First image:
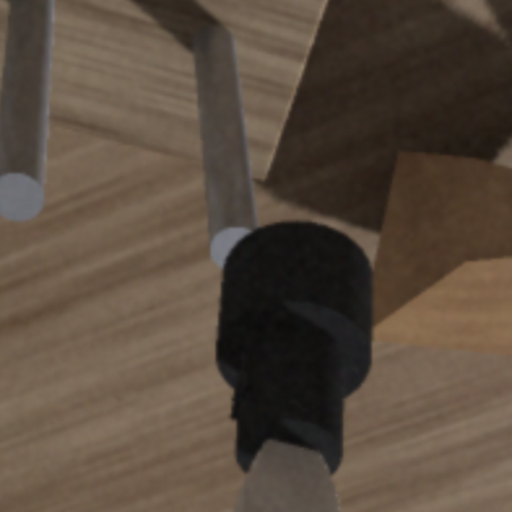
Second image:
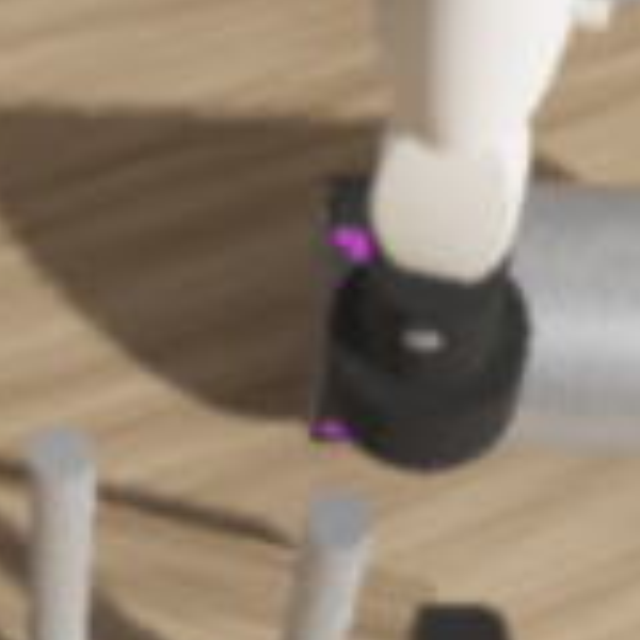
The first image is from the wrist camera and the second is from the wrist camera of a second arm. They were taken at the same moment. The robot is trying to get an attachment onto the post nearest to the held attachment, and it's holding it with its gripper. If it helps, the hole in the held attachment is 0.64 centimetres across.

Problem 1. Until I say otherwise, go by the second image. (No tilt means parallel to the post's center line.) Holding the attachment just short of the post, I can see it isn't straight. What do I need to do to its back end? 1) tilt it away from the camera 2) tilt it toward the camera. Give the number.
1
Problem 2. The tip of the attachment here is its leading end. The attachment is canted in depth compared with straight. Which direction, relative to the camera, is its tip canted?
Away from the camera
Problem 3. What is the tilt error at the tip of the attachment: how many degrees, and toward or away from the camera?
12° away from the camera
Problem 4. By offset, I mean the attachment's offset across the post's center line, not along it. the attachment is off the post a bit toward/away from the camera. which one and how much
away, 7 mm
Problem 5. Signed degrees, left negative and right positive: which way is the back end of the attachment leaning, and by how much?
-3°
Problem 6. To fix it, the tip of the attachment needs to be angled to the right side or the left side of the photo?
It needs to be angled to the left side.
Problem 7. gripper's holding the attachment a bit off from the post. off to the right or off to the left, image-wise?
to the right
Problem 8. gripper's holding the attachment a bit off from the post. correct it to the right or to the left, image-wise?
to the left
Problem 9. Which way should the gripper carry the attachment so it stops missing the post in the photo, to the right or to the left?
It should carry it to the left.
